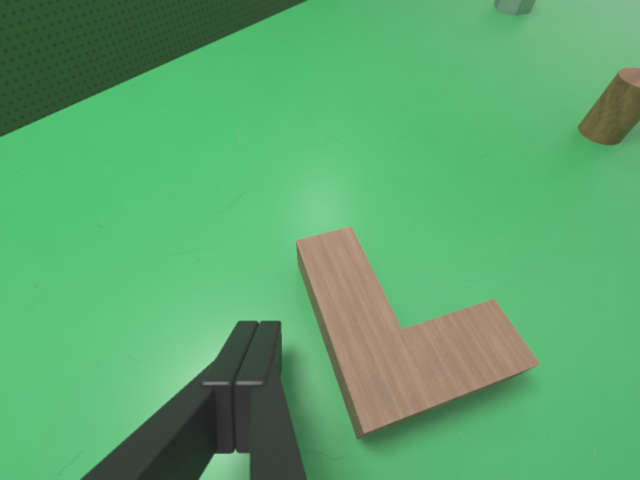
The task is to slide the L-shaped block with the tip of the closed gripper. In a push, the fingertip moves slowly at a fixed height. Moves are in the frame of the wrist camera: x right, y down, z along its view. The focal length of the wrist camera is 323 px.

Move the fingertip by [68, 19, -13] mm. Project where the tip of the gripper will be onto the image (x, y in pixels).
[441, 410]

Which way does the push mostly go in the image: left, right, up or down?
right

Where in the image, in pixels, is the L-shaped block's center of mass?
[388, 331]

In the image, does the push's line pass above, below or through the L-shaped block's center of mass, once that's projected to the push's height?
Below it

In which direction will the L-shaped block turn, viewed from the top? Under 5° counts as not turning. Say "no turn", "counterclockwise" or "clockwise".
counterclockwise
